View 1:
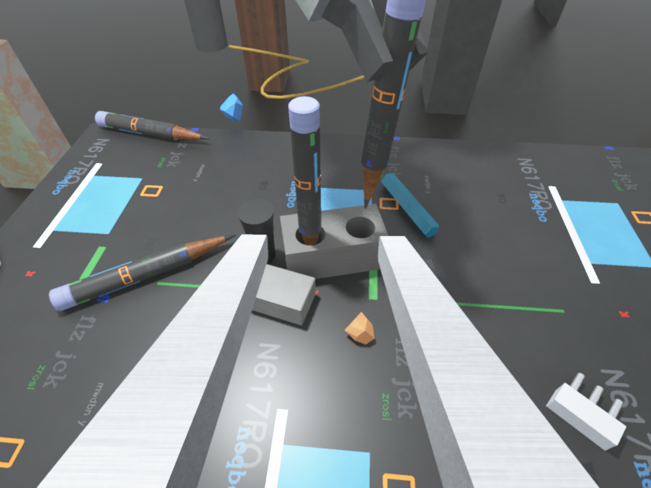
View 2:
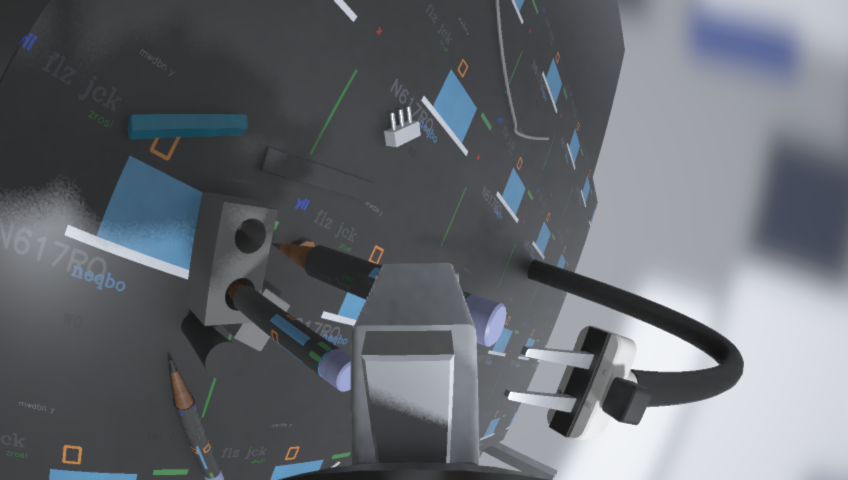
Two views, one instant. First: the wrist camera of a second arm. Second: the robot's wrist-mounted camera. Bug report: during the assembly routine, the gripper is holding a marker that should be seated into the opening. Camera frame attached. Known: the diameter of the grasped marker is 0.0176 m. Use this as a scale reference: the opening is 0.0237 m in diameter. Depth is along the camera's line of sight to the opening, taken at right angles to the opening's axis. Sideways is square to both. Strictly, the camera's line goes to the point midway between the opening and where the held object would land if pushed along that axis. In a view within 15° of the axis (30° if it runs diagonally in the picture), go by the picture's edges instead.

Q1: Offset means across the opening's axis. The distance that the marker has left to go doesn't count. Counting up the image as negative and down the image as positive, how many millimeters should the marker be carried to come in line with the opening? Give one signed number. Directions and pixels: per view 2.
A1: +2.5 mm
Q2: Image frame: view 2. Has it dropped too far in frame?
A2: No
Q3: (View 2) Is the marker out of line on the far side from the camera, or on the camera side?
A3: On the far side from the camera, 2.0 mm.
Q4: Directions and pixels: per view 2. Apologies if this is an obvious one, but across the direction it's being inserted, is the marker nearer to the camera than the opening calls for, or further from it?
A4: further
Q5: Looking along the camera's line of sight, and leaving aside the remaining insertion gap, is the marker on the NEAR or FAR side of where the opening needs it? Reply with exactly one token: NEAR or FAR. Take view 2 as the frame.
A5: FAR
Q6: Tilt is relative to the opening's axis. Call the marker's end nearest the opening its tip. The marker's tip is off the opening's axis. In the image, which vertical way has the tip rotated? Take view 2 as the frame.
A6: Down
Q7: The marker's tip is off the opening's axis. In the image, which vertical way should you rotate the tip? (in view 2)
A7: Up
